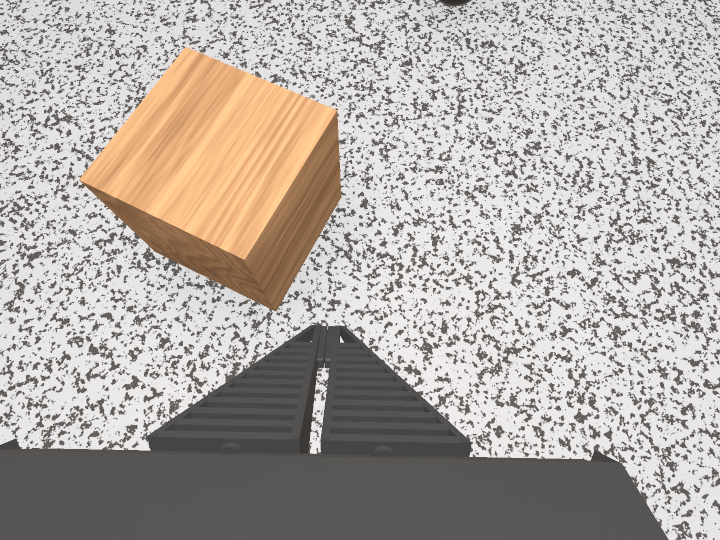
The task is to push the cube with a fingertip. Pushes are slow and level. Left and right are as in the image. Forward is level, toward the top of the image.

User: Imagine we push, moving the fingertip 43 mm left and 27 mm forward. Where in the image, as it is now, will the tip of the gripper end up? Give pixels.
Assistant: (218, 261)

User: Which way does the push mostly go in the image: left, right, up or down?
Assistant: left

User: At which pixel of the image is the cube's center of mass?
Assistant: (234, 190)

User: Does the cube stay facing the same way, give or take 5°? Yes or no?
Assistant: No

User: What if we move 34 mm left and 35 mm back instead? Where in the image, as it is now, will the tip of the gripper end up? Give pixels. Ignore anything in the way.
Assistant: (227, 428)

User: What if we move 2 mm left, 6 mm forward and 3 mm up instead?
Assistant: (322, 310)

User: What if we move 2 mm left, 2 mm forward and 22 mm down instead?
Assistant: (325, 335)

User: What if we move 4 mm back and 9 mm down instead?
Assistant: (328, 344)

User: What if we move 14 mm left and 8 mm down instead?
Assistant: (292, 334)
